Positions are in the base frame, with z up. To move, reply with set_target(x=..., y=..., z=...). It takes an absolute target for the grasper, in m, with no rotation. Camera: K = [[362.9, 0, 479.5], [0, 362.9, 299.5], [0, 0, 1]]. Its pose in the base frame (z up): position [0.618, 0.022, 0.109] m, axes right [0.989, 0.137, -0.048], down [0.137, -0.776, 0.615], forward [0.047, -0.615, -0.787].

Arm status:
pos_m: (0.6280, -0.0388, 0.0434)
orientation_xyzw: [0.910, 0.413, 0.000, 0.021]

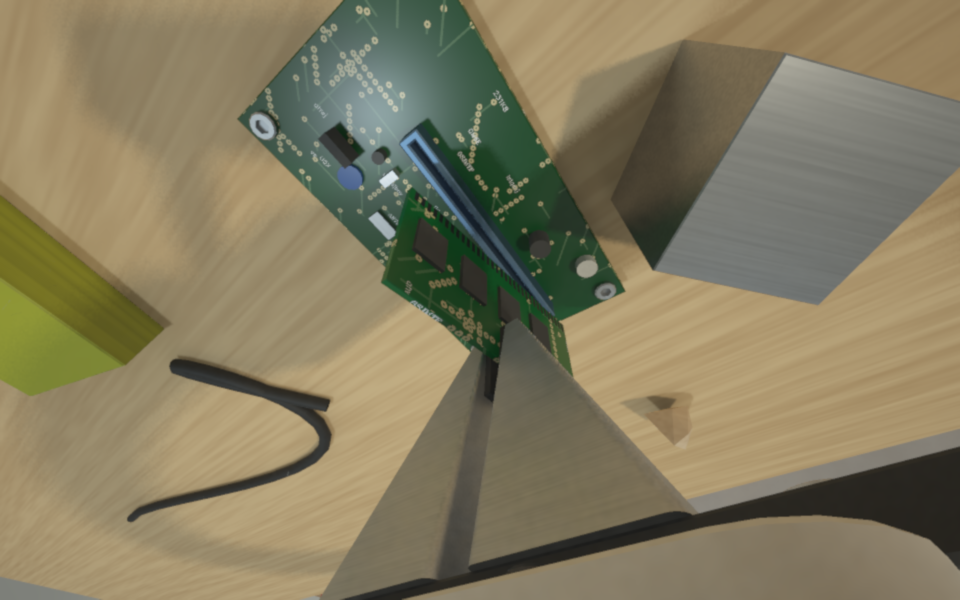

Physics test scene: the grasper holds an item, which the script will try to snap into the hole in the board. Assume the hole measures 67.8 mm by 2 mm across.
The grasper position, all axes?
(0.6280, -0.0388, 0.0434)
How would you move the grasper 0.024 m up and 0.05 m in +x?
set_target(x=0.6780, y=-0.0388, z=0.0674)
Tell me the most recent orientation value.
[0.910, 0.413, 0.000, 0.021]
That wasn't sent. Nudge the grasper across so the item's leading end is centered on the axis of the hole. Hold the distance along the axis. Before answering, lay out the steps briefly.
Now at (0.6280, -0.0388, 0.0434)
Move by (-0.0038, 0.0043, 0.0000)
x: 0.6280 - 0.0038 = 0.6242
y: -0.0388 + 0.0043 = -0.0345
z: 0.0434 + 0.0000 = 0.0434
Answer: set_target(x=0.6242, y=-0.0345, z=0.0434)
